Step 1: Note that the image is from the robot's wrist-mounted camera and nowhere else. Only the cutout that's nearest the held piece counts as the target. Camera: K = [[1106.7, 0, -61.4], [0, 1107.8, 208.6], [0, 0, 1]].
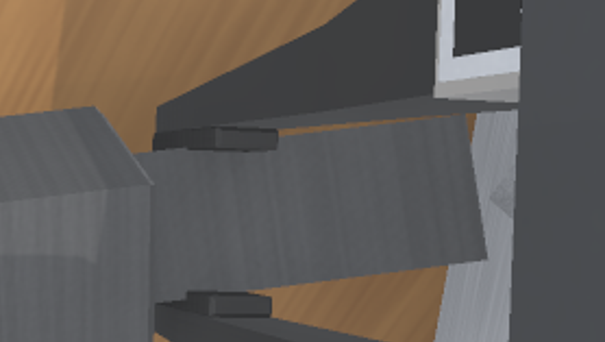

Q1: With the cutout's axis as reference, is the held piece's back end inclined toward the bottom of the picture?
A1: Yes

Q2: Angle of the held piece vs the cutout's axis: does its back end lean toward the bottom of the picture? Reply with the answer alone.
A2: Yes

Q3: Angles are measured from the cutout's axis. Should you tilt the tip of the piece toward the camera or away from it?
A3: toward

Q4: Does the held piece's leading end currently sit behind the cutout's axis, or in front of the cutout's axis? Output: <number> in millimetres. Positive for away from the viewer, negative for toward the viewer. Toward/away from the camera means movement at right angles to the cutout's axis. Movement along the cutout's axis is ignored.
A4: 4.1

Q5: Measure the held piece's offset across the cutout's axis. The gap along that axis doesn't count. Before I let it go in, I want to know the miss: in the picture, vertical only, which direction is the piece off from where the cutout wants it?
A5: Up
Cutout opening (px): (537, 191)
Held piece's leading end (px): (454, 190)
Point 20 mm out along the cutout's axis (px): (369, 199)
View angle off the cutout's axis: 60.9 degrees
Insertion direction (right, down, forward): [1.00, -0.05, 0.01]
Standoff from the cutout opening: 7.9 mm
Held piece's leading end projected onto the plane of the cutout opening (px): (518, 187)
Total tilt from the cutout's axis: 5.6 degrees
